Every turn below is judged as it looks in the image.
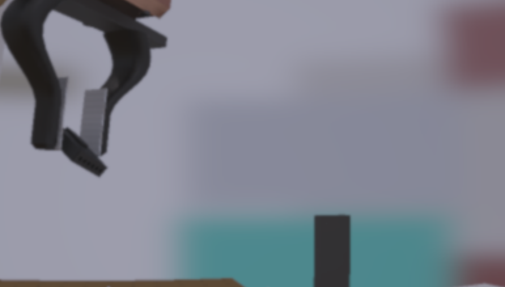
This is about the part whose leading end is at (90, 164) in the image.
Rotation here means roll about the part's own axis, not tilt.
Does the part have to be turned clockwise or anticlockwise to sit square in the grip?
anticlockwise
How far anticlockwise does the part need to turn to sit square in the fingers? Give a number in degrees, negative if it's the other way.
17
